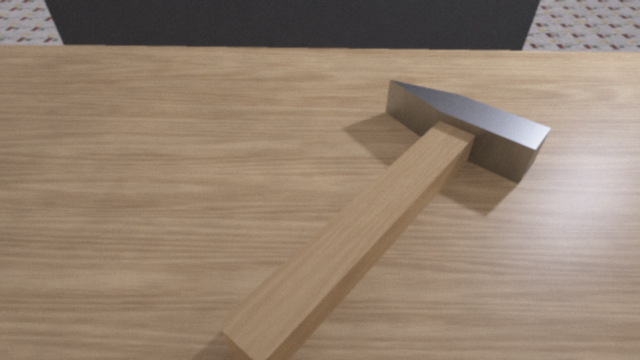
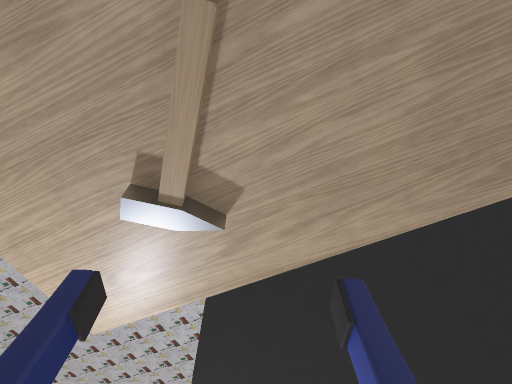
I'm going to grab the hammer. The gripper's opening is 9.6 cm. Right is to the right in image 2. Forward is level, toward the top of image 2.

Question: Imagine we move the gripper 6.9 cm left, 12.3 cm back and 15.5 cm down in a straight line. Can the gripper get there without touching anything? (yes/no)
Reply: yes
